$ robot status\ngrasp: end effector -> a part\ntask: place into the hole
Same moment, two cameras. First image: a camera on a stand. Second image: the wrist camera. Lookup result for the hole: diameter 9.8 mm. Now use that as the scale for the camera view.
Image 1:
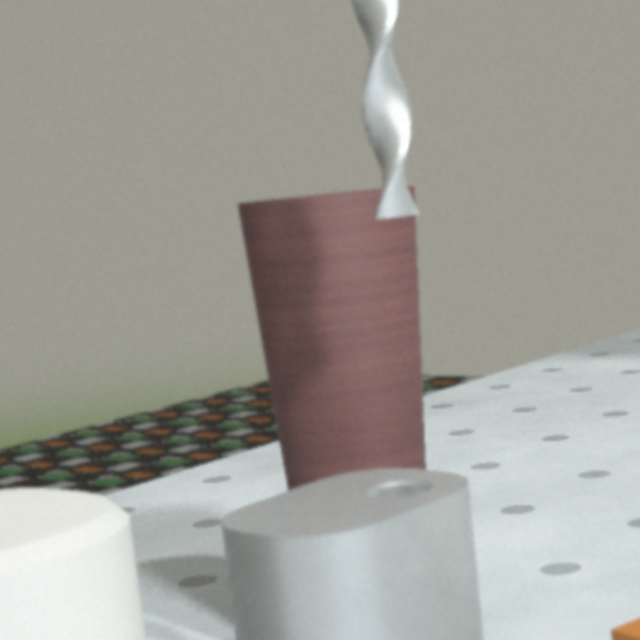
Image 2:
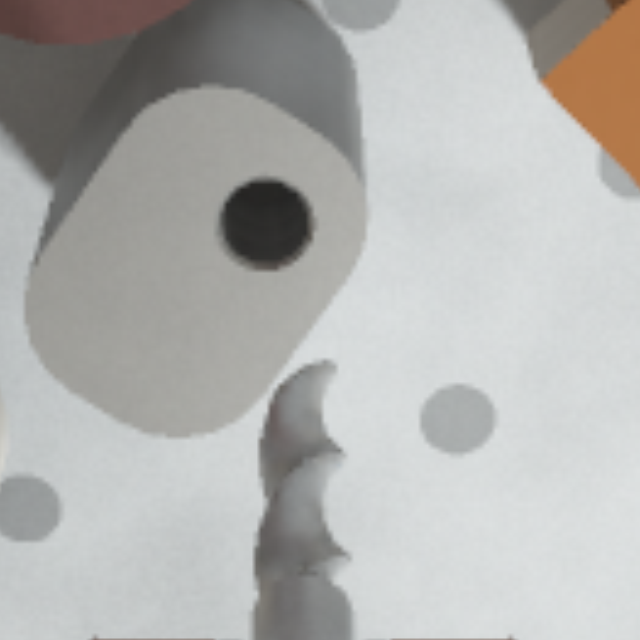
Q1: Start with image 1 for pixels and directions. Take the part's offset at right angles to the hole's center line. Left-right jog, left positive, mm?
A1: 4.1 mm

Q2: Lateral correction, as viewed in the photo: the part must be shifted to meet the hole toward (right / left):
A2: Left

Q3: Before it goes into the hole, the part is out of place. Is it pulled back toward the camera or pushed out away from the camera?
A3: Pulled back

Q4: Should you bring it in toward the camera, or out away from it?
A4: Out away from it

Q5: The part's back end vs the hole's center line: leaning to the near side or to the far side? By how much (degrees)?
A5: 0°

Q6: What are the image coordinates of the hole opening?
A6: (399, 488)

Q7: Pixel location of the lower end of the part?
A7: (397, 216)

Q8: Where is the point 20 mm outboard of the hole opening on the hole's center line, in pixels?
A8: (387, 369)

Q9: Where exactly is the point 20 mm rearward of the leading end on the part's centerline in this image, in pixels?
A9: (384, 89)

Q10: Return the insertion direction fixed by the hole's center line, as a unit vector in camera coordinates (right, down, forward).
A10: [0.10, 0.99, 0.14]

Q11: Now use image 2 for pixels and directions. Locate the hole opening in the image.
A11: (264, 223)

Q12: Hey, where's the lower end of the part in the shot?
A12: (302, 388)

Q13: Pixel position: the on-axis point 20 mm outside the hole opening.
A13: (261, 289)

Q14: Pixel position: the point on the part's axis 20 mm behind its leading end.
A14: (302, 480)

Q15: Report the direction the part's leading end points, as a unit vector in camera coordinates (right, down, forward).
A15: [0.00, -0.25, 0.97]

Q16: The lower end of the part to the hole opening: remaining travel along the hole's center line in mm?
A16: 44.7 mm

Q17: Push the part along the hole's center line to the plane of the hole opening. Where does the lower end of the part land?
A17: (302, 227)

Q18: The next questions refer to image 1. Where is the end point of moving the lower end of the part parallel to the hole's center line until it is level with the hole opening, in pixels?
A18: (424, 487)
